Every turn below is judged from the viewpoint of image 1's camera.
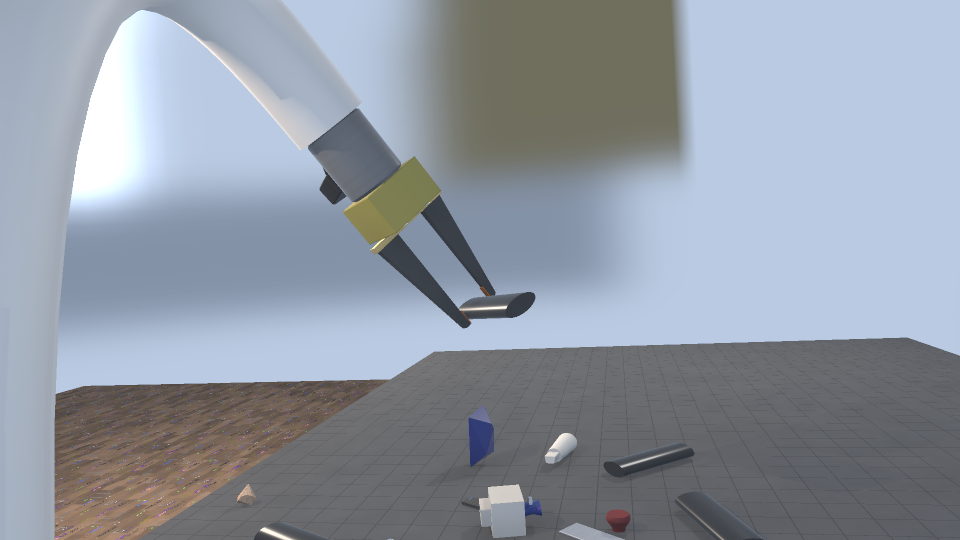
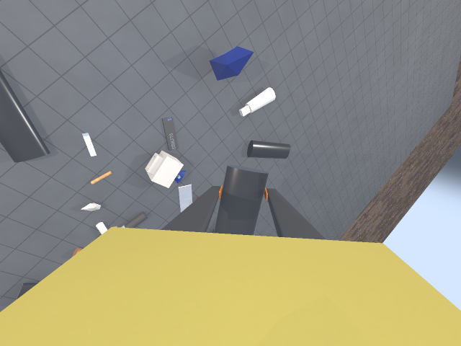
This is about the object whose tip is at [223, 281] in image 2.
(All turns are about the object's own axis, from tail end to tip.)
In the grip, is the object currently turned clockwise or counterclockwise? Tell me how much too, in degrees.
clockwise, 11°
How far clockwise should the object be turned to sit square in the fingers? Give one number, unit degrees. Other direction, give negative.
-11
